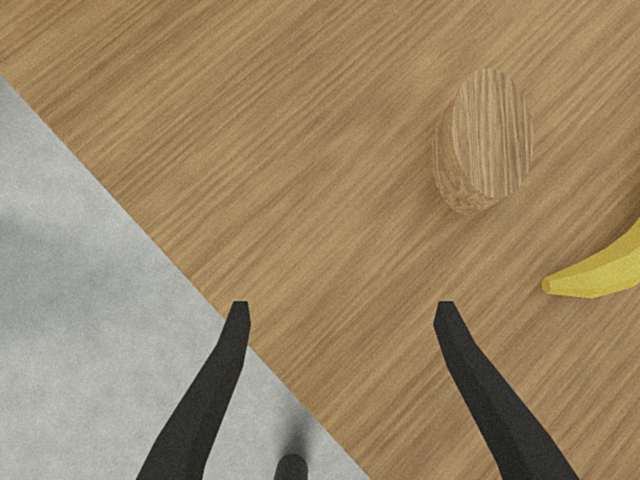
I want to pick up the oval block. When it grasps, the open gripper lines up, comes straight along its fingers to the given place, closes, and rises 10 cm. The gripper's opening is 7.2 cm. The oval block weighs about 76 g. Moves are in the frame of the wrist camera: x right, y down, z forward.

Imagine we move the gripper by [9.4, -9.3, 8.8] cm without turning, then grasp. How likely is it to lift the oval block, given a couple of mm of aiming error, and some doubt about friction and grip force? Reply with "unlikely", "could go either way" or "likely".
likely

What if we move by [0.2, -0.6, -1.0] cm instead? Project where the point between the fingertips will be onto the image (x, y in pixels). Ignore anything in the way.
[348, 301]

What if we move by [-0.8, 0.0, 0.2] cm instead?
[322, 312]
